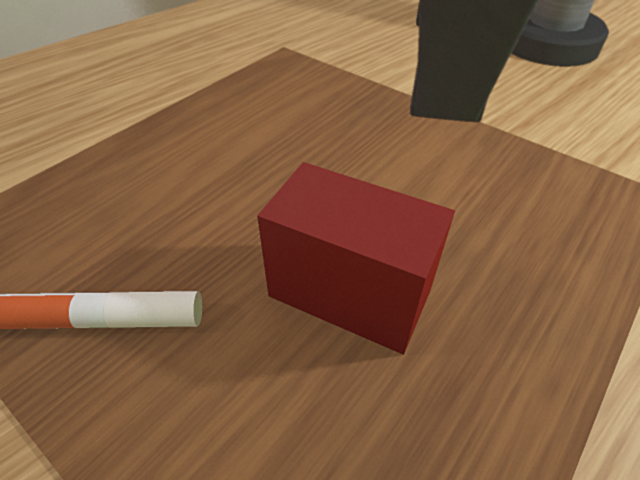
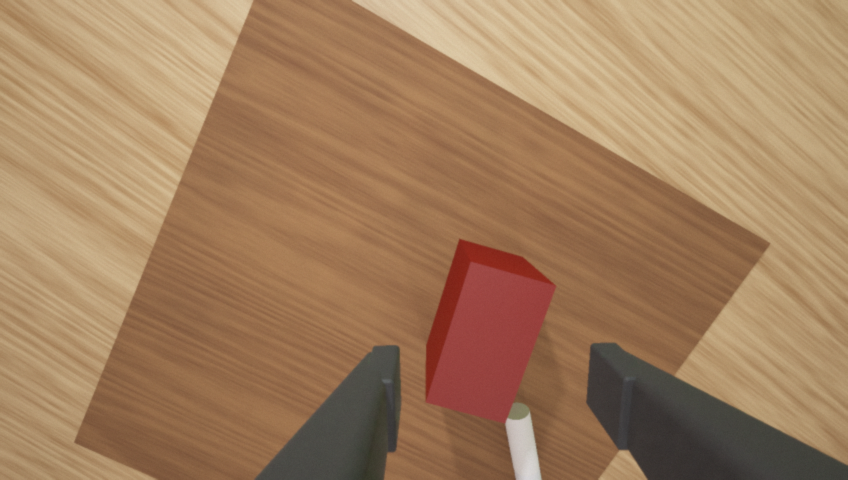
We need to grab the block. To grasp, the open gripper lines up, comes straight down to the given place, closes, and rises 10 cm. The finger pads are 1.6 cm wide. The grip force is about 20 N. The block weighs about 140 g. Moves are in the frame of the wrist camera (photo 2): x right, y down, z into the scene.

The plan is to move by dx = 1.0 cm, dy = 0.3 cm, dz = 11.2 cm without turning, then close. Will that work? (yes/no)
yes
